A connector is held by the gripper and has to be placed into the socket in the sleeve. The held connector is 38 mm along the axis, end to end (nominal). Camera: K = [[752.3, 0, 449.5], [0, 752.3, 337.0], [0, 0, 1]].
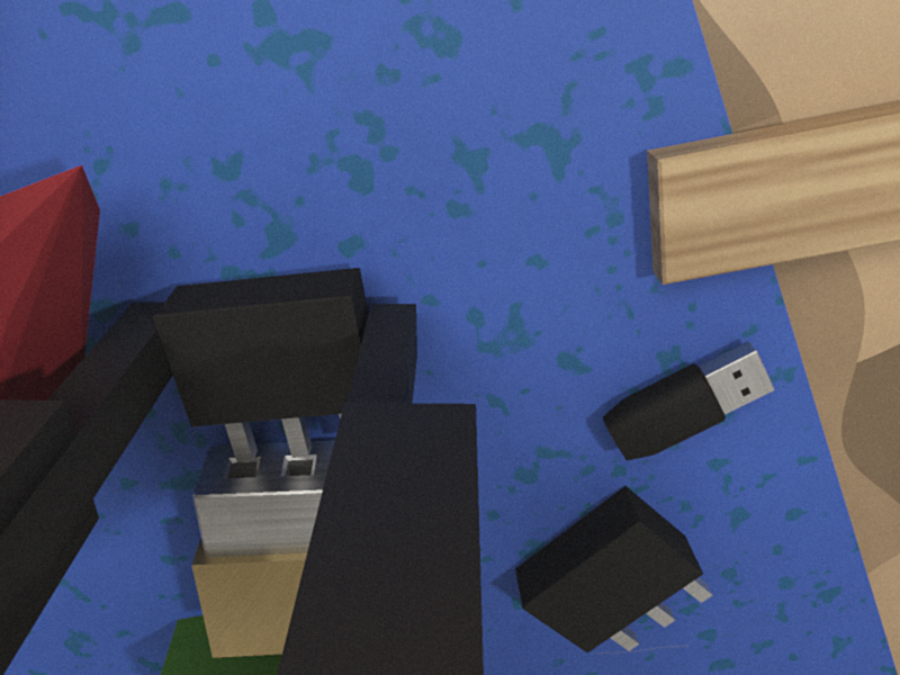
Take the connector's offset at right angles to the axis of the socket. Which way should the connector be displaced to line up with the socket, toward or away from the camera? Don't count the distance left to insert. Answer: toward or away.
toward

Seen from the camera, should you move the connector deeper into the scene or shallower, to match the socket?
Shallower

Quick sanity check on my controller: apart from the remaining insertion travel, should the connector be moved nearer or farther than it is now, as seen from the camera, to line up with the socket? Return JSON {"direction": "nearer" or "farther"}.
{"direction": "nearer"}

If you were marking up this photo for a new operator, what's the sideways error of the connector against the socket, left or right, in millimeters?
Right, 1 mm

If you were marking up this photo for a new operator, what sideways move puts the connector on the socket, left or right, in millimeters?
Left, 1 mm

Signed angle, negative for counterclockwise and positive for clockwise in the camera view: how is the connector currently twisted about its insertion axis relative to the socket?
4°

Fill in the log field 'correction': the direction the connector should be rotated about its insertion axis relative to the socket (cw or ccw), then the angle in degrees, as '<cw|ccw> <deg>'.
ccw 4

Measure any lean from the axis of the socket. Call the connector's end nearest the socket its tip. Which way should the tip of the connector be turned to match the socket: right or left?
Left

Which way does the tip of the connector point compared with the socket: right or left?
Right
